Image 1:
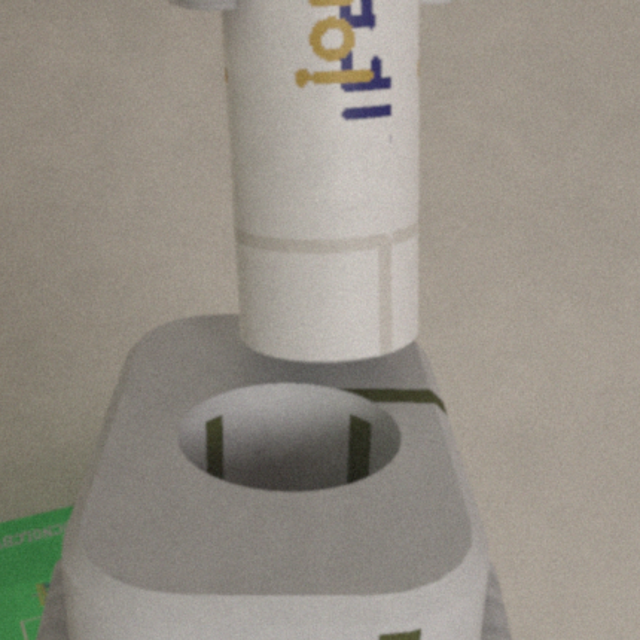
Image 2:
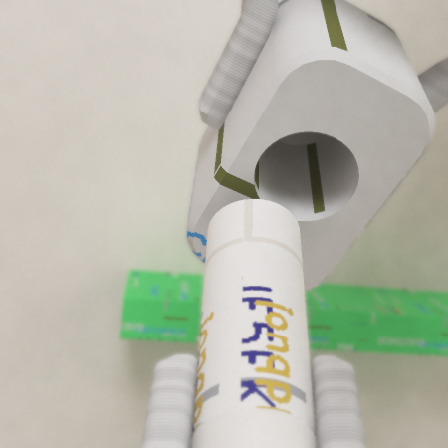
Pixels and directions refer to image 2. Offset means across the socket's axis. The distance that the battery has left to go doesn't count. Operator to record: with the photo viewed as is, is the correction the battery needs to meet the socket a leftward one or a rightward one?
Rightward
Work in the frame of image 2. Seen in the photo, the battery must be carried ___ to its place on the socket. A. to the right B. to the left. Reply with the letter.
A
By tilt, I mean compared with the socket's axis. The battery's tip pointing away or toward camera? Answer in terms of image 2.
toward
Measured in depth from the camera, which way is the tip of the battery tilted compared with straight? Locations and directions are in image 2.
Toward the camera
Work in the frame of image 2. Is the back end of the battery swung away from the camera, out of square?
Yes
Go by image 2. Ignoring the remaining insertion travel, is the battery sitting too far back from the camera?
Yes.
